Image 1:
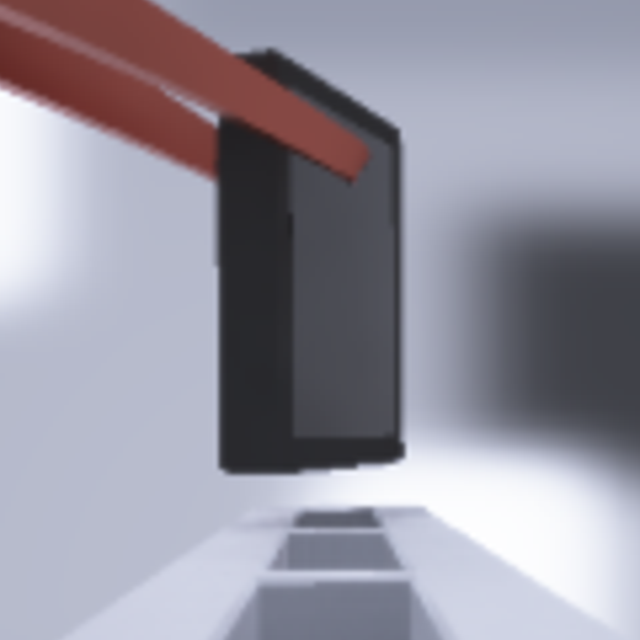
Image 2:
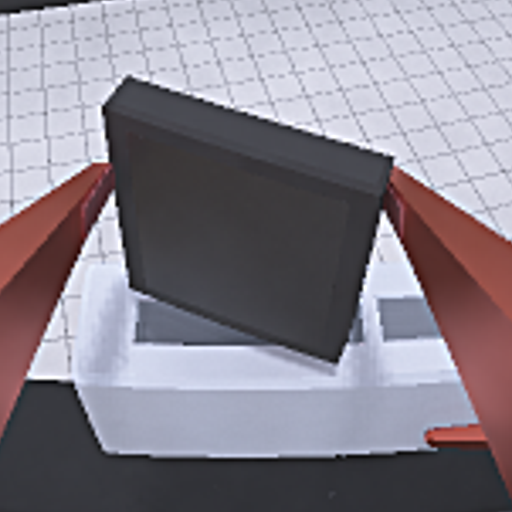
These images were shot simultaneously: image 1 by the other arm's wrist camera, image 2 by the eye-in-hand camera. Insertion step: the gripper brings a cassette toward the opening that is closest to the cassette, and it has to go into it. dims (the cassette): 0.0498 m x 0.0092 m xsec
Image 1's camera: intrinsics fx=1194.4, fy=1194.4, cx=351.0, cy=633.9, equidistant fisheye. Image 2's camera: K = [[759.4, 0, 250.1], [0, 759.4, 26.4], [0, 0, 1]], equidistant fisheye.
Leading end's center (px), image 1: [322, 469]
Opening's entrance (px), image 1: [336, 516]
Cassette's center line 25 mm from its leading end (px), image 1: [320, 308]
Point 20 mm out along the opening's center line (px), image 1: [335, 385]
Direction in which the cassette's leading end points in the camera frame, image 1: [0.01, 0.98, 0.17]
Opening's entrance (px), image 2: [249, 322]
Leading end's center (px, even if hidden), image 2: [238, 314]
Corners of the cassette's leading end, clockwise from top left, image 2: [150, 267], [344, 336], [334, 362], [136, 289]
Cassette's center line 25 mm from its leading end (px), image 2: [240, 250]
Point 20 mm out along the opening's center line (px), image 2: [250, 275]
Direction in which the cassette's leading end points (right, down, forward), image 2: [-0.03, 0.79, 0.61]
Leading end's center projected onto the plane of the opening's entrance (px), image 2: [238, 329]
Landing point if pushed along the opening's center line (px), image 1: [322, 515]

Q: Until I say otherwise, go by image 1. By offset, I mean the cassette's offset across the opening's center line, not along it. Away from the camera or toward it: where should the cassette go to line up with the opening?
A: Toward it

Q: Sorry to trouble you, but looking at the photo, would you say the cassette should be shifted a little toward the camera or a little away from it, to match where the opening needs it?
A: toward

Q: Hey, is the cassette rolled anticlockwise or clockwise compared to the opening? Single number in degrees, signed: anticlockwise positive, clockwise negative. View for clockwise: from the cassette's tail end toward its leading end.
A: -23

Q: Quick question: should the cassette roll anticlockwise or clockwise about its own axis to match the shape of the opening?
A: Anticlockwise

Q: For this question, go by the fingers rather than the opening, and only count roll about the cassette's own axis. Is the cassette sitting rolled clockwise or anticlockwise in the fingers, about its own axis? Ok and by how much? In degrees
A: Clockwise, 23 degrees

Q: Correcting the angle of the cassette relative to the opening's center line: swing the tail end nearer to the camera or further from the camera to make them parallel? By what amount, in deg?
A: Further, 1 degree

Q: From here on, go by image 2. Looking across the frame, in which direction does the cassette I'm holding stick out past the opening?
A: To the left.

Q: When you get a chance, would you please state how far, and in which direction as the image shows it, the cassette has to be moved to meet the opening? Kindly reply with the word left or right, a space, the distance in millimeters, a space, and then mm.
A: right 2.5 mm

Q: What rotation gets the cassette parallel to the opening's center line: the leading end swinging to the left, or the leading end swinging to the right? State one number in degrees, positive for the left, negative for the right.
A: -1
